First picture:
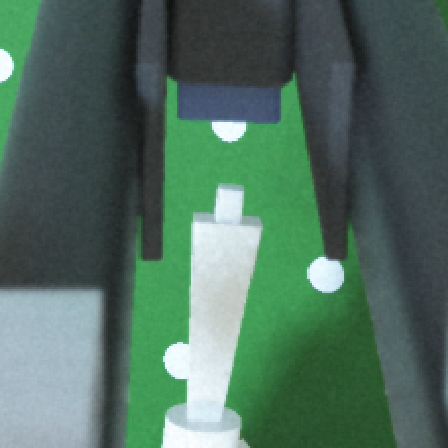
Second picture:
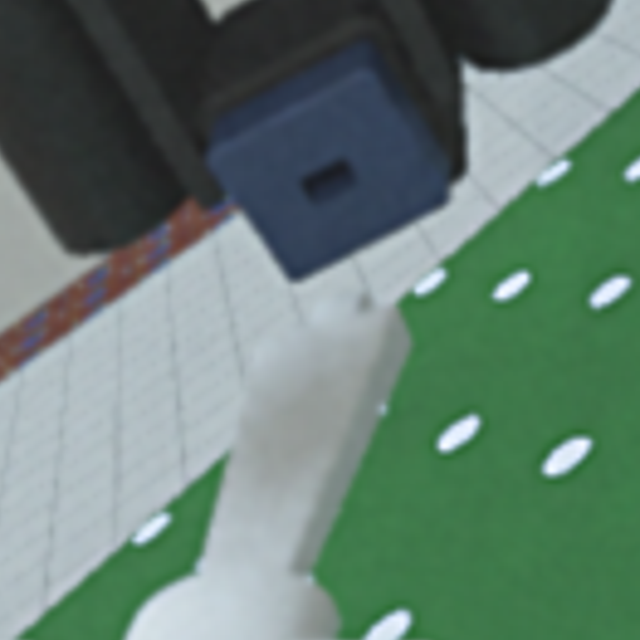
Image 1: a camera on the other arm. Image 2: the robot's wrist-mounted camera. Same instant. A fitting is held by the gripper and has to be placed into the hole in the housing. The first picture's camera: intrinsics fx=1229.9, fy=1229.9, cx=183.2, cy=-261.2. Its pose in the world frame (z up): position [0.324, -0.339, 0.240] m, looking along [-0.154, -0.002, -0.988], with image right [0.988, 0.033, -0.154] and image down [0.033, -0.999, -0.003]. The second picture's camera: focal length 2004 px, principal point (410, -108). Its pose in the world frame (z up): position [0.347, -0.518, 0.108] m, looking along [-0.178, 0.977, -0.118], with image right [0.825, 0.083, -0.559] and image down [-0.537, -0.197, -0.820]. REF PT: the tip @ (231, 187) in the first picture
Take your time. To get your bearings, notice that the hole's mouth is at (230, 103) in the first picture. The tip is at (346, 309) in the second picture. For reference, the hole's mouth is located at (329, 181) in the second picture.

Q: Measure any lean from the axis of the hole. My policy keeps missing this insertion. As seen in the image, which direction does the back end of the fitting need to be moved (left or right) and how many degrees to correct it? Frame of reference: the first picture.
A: Right, 6 degrees
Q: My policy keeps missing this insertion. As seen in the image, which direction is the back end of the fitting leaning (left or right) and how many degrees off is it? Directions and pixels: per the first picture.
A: Left, 6 degrees
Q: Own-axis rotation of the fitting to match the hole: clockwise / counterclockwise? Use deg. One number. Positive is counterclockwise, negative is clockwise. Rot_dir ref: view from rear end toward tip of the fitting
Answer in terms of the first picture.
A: +10
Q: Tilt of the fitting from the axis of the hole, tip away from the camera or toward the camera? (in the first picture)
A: away
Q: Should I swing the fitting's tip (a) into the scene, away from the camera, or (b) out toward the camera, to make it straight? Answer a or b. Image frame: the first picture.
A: b
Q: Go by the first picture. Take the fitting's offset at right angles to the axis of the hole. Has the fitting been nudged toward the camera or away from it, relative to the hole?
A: Away from it
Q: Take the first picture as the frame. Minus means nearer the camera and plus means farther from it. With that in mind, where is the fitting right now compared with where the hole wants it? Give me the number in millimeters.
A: +3 mm
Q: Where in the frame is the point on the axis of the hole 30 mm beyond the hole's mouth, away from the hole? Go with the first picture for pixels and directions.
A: (226, 310)
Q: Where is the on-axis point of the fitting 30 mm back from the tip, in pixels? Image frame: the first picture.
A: (205, 400)
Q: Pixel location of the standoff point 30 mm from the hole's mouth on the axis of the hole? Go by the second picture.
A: (310, 431)
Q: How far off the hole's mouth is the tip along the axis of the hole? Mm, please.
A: 13 mm
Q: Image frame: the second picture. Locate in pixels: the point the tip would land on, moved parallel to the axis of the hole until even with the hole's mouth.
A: (351, 209)
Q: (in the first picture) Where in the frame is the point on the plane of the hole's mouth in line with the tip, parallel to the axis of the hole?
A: (232, 94)
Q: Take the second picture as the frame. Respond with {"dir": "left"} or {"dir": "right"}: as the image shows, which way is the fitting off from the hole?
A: {"dir": "right"}
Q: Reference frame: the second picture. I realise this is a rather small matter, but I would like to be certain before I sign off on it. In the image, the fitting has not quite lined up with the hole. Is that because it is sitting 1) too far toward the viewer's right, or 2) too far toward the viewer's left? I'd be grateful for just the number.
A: 1
